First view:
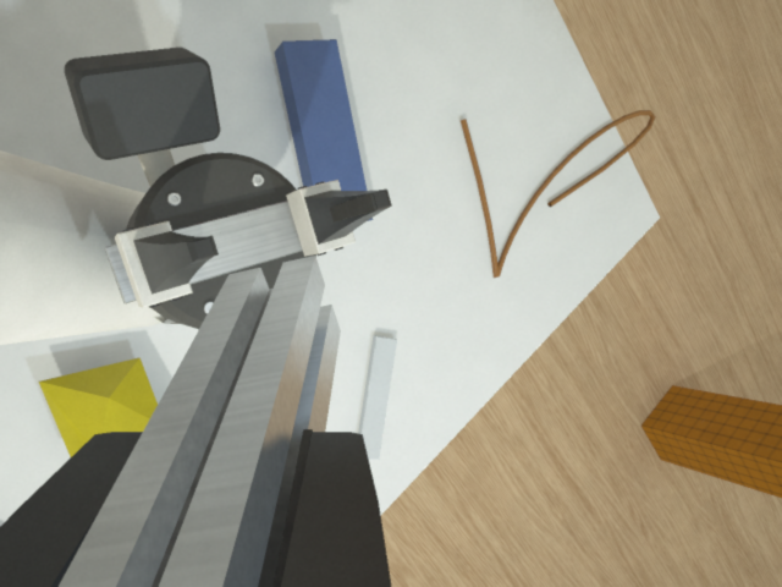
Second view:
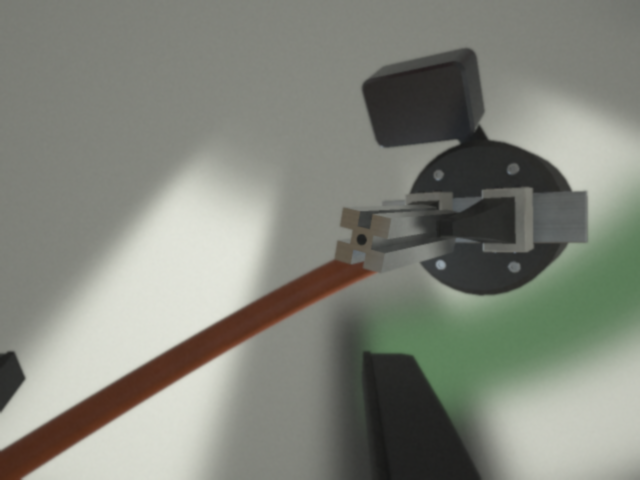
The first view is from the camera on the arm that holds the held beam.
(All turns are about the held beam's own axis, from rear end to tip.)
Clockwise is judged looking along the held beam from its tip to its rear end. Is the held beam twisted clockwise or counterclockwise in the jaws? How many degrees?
clockwise, 13.5°
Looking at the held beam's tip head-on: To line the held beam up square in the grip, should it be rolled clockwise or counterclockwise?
counterclockwise
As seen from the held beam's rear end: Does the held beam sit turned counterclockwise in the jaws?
yes
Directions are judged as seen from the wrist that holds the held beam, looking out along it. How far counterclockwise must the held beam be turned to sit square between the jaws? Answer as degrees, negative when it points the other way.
-13.5
